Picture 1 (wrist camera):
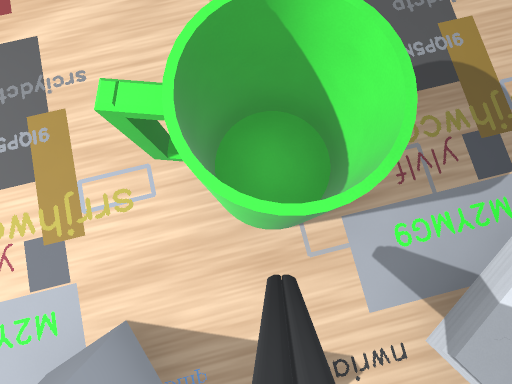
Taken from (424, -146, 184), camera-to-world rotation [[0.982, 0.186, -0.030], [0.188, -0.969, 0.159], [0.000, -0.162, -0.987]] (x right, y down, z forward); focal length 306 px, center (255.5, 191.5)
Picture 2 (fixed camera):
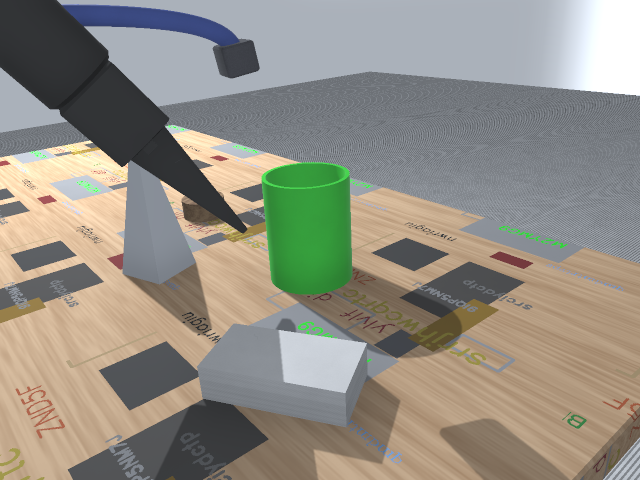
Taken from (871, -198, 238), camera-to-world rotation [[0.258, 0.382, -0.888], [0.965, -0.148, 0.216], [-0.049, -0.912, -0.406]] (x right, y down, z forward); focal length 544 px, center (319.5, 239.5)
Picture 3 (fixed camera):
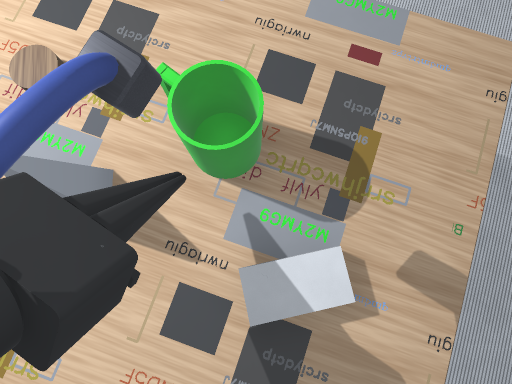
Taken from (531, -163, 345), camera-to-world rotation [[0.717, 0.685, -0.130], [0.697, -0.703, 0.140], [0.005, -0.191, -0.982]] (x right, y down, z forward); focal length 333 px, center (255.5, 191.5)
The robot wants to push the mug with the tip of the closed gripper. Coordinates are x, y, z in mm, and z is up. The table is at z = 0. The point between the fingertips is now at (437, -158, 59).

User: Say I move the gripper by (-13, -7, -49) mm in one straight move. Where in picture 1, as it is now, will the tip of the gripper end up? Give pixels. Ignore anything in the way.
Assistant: (248, 276)

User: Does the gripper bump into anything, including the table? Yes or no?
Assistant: No

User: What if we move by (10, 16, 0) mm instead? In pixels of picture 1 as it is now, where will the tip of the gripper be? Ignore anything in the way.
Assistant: (313, 245)

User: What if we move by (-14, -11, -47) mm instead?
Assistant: (245, 284)

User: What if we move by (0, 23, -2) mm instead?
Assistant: (290, 221)

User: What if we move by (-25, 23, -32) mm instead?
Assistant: (236, 216)

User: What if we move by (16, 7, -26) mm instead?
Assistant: (312, 265)

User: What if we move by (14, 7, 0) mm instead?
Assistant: (319, 268)

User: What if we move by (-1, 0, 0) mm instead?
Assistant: (277, 278)

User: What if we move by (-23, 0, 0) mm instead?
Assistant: (223, 268)
